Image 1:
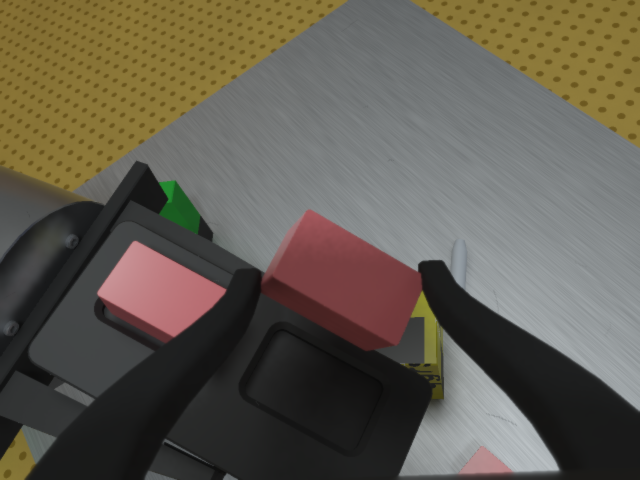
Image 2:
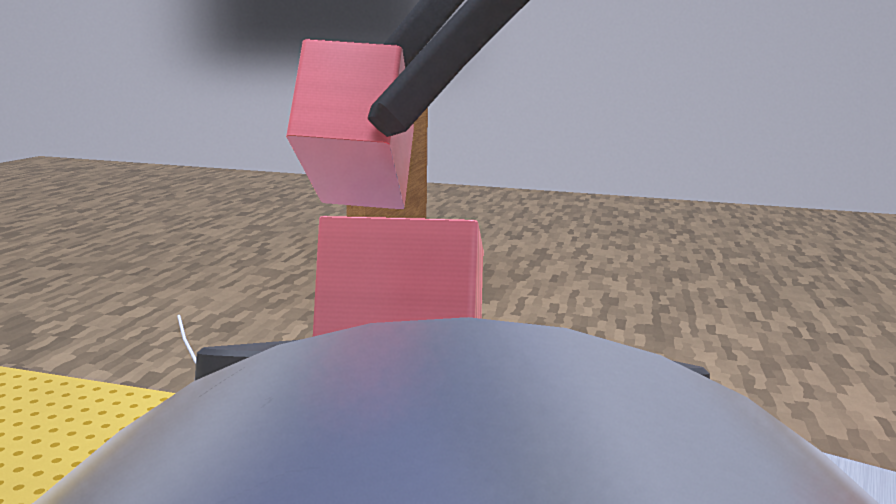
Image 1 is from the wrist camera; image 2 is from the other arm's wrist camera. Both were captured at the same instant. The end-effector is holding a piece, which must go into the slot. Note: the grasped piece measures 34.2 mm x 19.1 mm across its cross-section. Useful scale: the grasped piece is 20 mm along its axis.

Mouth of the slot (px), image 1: x=315, y=387
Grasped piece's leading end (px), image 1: x=328, y=290
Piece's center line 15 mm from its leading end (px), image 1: x=345, y=280
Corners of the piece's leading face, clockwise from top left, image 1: x=288, y=228, x=396, y=290, x=368, y=352, x=255, y=290
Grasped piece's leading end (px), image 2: x=351, y=176
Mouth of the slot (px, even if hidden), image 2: x=439, y=338
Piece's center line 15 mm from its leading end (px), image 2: x=360, y=110
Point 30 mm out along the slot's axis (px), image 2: x=444, y=198
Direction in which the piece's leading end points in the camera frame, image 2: [-0.09, 0.95, -0.29]
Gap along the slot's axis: 32.3 mm
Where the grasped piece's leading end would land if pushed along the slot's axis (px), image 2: x=343, y=336
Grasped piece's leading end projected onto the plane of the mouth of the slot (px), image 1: x=314, y=319
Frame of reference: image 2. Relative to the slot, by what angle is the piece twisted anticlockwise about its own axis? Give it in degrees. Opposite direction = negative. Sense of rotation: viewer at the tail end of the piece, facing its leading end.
2.1
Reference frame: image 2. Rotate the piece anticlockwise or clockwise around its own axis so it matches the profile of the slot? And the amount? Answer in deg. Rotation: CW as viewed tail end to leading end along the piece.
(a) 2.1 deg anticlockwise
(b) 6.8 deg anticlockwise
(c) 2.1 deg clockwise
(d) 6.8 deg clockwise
c
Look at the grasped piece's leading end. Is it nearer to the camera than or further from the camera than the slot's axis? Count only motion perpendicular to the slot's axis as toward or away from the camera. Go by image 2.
Nearer
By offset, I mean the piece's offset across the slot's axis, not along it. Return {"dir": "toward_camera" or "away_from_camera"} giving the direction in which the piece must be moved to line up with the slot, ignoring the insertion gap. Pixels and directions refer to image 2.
{"dir": "away_from_camera"}
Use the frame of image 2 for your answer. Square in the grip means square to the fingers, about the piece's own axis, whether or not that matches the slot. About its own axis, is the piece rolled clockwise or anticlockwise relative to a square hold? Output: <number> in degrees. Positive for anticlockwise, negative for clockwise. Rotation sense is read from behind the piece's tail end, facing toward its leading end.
-29.0
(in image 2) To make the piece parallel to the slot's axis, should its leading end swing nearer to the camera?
No
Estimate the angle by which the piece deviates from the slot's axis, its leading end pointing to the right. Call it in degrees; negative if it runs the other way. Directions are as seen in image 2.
-4.1
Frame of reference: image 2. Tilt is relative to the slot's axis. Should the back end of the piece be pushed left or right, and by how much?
Left, 4.1°
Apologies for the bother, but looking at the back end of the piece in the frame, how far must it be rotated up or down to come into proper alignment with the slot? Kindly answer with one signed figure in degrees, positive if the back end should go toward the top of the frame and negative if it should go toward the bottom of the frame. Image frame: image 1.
+7.4°
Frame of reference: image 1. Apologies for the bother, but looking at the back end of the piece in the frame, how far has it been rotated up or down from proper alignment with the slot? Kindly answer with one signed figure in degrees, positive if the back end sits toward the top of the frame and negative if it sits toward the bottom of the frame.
-7.4°
